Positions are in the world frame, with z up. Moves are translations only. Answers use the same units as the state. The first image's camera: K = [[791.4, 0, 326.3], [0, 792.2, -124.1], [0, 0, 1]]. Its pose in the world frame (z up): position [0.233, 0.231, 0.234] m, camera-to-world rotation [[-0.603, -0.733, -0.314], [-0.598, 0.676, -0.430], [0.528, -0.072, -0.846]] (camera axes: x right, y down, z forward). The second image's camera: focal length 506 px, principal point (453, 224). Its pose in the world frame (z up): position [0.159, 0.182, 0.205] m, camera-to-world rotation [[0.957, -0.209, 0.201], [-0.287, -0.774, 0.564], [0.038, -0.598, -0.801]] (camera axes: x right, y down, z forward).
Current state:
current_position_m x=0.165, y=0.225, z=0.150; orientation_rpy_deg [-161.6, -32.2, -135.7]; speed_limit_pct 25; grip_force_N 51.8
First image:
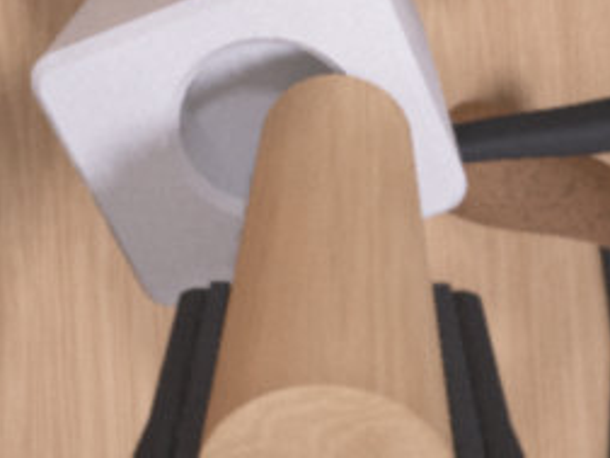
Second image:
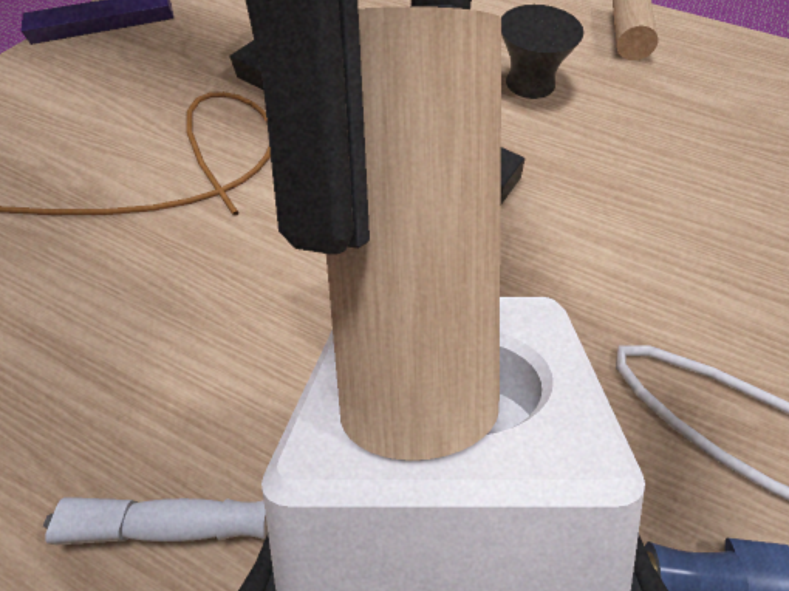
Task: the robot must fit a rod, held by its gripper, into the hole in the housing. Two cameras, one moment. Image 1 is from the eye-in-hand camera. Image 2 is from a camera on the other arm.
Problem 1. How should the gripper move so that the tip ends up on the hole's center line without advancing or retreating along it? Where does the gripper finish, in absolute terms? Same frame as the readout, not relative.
x=0.173, y=0.230, z=0.145
